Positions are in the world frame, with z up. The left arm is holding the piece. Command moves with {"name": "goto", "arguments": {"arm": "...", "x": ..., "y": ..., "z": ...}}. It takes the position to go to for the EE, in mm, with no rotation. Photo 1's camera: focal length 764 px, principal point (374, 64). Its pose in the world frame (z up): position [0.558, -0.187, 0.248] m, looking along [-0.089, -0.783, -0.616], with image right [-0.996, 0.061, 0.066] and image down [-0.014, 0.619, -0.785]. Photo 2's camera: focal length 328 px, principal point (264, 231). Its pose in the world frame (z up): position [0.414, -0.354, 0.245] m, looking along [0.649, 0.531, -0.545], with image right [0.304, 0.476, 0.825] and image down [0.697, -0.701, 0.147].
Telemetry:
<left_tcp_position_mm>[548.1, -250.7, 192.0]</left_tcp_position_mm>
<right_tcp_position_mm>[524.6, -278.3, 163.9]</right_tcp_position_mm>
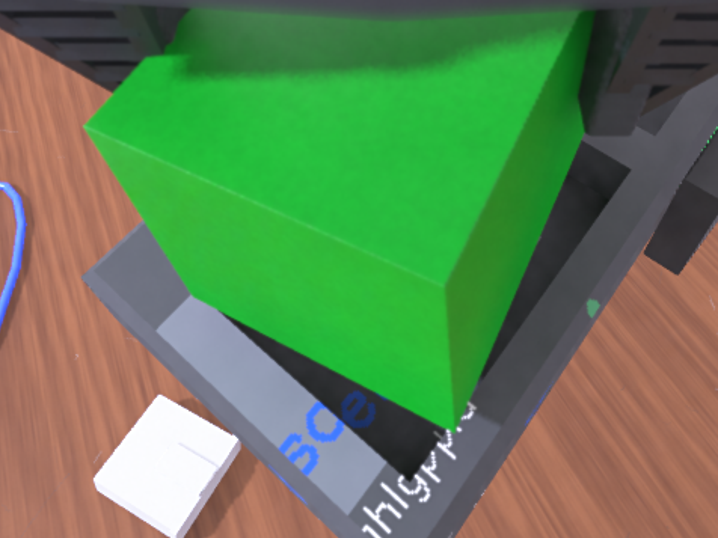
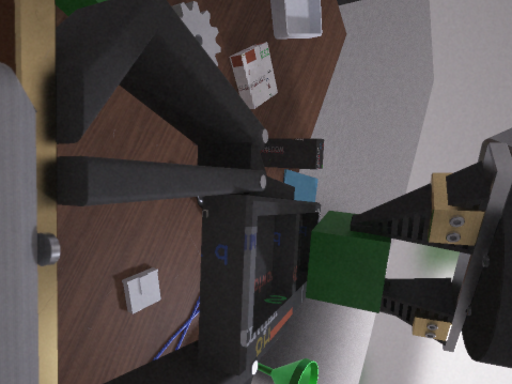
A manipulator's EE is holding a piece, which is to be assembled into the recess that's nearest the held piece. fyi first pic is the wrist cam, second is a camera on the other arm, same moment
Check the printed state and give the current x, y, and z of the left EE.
[548.1, -250.7, 192.0]
